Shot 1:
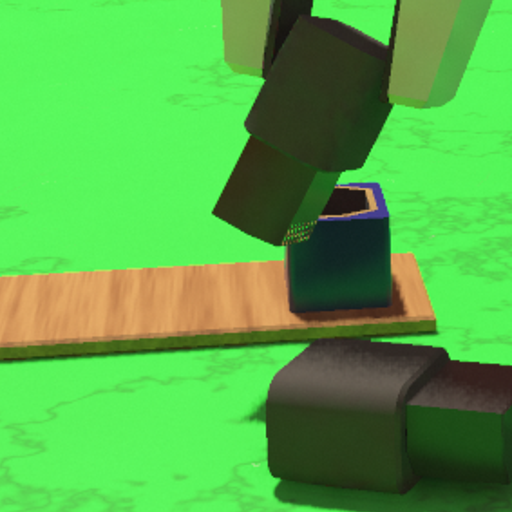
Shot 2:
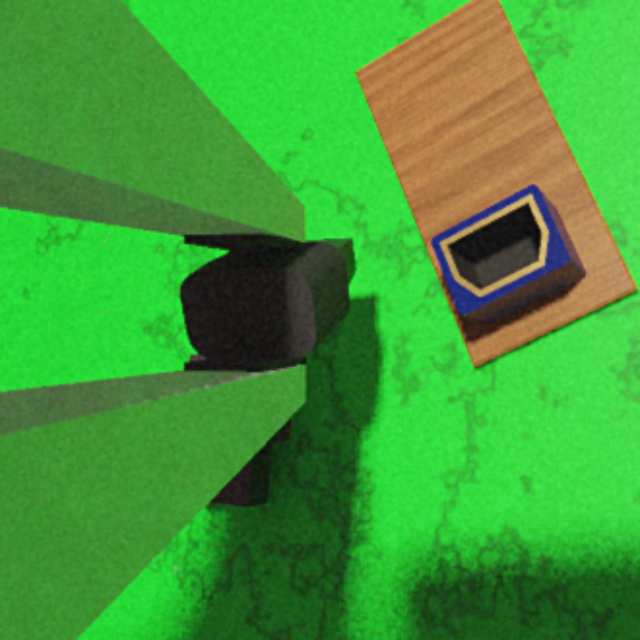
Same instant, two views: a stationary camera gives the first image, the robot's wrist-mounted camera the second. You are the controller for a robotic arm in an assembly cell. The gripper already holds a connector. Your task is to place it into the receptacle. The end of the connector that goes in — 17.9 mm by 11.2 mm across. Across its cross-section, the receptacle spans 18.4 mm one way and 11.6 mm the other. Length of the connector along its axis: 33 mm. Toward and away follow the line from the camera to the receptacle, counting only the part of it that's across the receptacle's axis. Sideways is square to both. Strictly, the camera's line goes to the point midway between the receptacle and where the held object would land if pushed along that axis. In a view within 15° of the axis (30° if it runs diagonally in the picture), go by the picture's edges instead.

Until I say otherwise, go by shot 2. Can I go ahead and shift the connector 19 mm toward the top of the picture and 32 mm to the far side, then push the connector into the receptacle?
No. That move goes the wrong way. Swing the connector's tail end 17.0 degrees toward the top of the picture and 22.7 degrees to the far side, pivoting on its leading end. Turn it 25.1 degrees counterclockwise, as seen from its tail end. Move the connector 19 mm toward the top of the picture and 32 mm to the near side. Then guide it straight in.
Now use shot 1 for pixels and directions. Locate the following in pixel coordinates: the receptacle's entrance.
[334, 201]
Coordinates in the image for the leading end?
[262, 227]
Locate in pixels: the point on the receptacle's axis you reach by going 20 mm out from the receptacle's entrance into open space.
[331, 89]
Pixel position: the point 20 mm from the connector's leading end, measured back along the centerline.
[320, 114]
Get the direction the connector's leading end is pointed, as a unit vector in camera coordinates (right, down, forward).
[-0.46, 0.89, 0.07]
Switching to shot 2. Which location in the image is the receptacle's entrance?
[498, 249]
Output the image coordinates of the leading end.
[313, 266]
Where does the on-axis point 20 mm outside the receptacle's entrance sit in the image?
[461, 224]
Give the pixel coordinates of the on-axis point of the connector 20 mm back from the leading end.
[277, 293]
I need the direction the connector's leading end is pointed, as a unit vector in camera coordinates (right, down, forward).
[0.11, -0.30, 0.95]
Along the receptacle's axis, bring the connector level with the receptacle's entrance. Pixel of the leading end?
[328, 271]
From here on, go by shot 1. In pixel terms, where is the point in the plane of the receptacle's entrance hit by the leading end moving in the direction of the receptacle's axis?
[264, 264]
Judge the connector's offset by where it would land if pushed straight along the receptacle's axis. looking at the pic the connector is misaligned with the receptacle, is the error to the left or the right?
to the left
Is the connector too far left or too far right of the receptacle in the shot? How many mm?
Left, 12 mm
